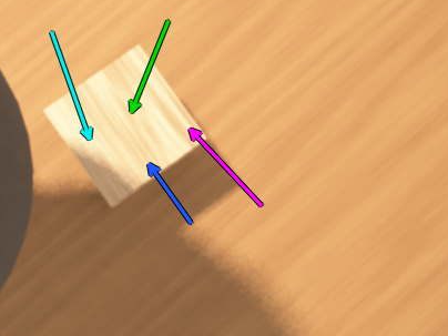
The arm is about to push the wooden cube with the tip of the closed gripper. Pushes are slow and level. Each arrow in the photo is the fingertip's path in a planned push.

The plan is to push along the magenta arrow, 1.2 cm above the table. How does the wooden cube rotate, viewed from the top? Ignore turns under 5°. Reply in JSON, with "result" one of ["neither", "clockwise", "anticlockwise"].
{"result": "anticlockwise"}
